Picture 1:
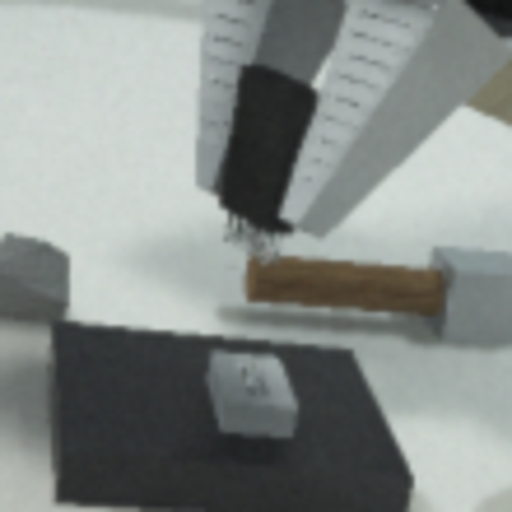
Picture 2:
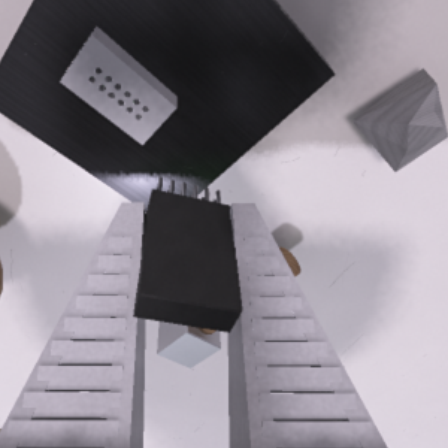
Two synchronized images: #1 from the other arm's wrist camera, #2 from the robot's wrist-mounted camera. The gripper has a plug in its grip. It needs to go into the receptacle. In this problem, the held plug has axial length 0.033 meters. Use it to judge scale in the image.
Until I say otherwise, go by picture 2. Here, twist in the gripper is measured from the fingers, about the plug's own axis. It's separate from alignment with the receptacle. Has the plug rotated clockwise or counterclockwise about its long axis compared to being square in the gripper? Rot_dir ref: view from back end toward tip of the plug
clockwise
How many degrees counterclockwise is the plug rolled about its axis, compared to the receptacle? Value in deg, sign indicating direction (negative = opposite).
27.6
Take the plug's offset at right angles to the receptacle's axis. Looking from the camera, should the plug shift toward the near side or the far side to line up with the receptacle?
Near side
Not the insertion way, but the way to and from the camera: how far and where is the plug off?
11 mm too far from the camera
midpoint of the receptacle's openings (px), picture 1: (253, 378)
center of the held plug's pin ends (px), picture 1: (251, 251)
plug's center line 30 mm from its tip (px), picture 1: (276, 94)
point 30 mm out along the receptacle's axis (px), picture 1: (280, 219)
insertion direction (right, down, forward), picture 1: [-0.17, 0.92, 0.36]
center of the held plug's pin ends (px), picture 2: (188, 190)
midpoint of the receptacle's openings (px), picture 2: (119, 95)
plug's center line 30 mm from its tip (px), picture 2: (187, 298)
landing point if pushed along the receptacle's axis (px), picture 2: (188, 149)
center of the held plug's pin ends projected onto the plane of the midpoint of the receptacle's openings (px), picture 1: (237, 335)
